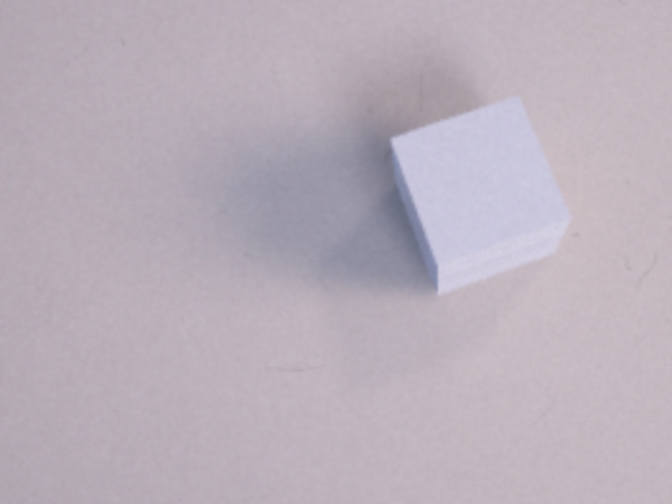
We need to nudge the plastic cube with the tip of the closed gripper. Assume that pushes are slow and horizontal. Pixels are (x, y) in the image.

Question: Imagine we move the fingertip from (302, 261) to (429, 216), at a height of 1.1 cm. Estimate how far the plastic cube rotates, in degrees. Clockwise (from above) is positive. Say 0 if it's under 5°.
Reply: 0

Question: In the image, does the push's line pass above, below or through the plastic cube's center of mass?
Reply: Through it

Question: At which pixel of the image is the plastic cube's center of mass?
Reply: (476, 198)
